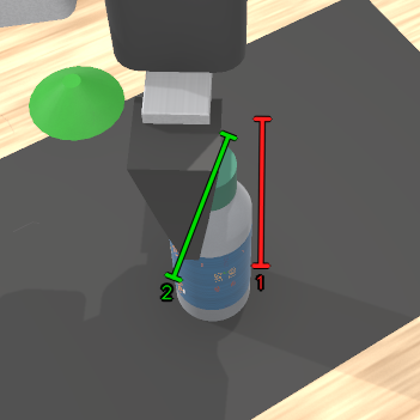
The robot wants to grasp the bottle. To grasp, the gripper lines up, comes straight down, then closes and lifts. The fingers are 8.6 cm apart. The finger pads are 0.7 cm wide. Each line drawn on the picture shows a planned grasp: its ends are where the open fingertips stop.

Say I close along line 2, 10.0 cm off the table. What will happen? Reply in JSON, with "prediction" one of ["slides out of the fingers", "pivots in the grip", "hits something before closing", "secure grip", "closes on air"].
{"prediction": "secure grip"}
